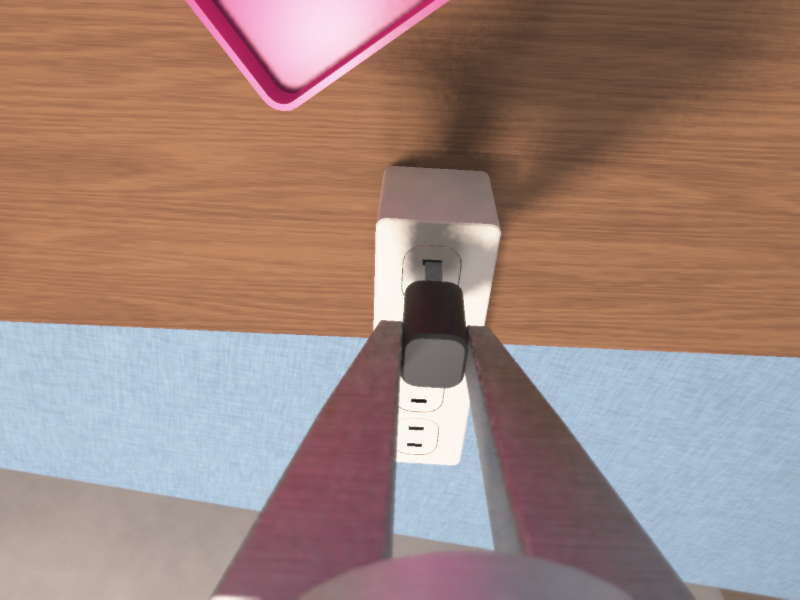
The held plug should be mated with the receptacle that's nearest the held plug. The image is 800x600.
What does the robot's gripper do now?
It's lined up and straight, so guide it straight in.
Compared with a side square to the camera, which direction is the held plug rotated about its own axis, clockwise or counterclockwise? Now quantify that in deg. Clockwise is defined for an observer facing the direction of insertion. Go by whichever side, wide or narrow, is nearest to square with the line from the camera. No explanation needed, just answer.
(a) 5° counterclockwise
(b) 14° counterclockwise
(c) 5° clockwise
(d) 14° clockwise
c
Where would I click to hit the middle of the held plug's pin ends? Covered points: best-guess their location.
[432, 276]
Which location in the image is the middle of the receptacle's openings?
[430, 276]
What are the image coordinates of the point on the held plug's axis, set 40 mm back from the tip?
[433, 344]
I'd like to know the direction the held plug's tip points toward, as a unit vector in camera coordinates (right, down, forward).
[0.04, -0.60, 0.80]
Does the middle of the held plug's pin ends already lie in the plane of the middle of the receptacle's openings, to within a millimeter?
Yes
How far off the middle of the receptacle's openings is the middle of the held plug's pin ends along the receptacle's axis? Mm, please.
0.2 mm
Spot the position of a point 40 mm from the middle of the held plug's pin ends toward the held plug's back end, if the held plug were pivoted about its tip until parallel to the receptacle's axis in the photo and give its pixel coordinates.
[433, 345]
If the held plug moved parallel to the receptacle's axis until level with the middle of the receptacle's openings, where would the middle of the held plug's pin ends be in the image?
[432, 276]
